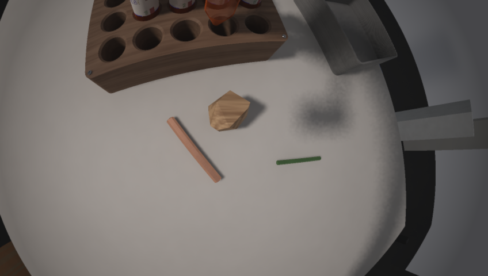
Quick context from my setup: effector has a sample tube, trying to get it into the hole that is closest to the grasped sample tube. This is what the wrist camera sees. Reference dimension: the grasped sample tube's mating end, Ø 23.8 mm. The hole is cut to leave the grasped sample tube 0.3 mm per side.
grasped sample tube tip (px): (215, 22)
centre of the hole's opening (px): (223, 24)
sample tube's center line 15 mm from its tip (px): (218, 13)
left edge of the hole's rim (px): (210, 21)
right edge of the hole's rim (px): (237, 27)
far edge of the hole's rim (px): (226, 15)
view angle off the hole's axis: 40°
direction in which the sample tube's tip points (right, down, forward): [-0.28, -0.04, 0.96]
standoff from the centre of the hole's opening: 1.6 mm
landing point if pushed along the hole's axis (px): (215, 24)
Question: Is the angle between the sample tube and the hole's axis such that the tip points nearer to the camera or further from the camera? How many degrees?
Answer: 5° further
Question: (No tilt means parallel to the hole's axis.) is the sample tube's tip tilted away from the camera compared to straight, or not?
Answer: yes
